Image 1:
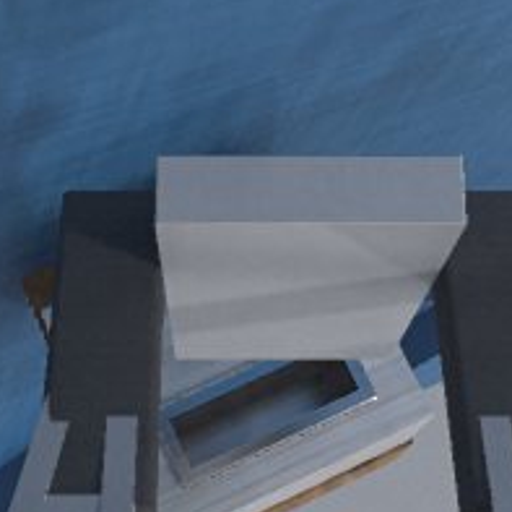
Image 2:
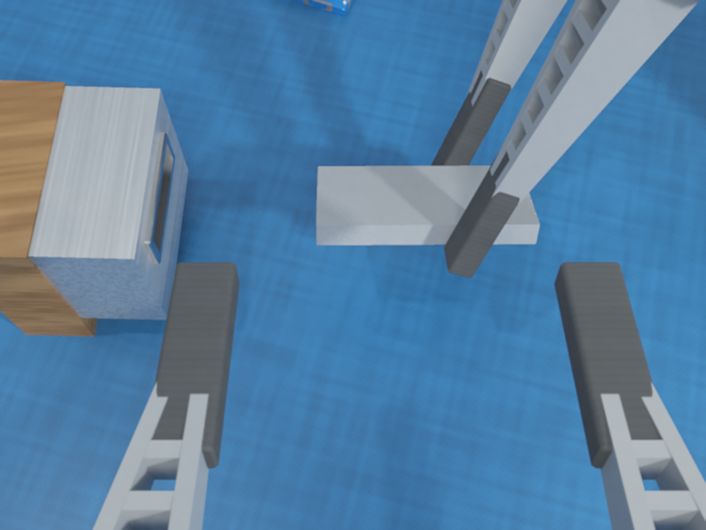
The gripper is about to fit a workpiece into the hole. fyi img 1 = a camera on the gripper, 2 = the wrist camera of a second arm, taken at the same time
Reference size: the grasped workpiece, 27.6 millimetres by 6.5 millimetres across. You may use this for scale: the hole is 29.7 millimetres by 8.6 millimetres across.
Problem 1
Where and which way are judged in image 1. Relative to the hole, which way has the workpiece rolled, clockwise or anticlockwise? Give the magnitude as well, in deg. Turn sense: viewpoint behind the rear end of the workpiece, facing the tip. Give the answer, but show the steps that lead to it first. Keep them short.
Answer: Across its tip, its midline runs from (176, 334) to (387, 334)
Matched to the hole, that would run from (185, 379) to (376, 290)
So it's rolled about 25° clockwise
=> 25 degrees clockwise
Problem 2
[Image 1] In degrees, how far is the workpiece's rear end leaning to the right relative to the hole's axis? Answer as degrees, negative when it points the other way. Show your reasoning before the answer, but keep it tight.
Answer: Tip at (281, 334)
50 mm back along its center line: (304, 216)
If it were straight, that would be at (323, 210)
The difference has a component of 18.5 px to the left
At about 10.49 px/mm, that's 18.5 / 10.49 = 1.8 mm
Its rear end leans asin(1.8 / 50) = 2° that way, so its tip points to the right
=> -2
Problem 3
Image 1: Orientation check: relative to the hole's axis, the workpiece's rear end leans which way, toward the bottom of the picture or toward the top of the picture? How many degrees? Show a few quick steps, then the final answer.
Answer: Tip at (281, 334)
50 mm back along its center line: (304, 216)
If it were straight, that would be at (323, 210)
The difference has a component of 6.5 px toward the bottom of the picture
At about 10.01 px/mm, that's 6.5 / 10.01 = 0.6 mm
Its rear end leans asin(0.6 / 50) = 1° that way, so its tip points toward the top of the picture
=> 1 degree down
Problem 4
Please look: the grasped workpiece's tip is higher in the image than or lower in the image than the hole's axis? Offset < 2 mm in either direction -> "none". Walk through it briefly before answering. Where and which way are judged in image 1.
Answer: Tip at (281, 334), hole at (264, 404)
Gap along the axis ≈ 41.7 mm
Pushed straight in, it lands at (261, 396)
Its miss has a component of 7.6 px toward the top of the picture
Scale that way ≈ 6.25 px/mm
Offset = 7.6 / 6.25 = 1.2 mm
=> none
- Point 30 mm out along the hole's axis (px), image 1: (279, 363)
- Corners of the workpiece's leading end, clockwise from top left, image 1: (176, 310), (386, 310), (388, 359), (175, 359)
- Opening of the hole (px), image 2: (163, 197)
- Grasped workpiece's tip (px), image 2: (317, 204)
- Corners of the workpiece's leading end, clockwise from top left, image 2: (317, 166), (318, 185), (316, 245), (316, 225)
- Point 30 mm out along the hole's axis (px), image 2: (274, 200)
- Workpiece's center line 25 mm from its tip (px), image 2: (408, 203)
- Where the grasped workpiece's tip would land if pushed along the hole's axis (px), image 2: (164, 200)
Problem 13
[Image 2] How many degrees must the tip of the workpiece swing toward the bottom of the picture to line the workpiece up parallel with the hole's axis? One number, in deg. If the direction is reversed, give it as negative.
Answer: -2
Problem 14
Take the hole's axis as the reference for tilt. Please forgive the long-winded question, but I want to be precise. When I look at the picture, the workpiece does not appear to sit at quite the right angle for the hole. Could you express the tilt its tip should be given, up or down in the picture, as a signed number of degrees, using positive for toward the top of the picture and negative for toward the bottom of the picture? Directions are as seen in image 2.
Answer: +2°
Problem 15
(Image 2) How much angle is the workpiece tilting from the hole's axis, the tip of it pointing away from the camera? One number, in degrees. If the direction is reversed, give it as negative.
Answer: -1
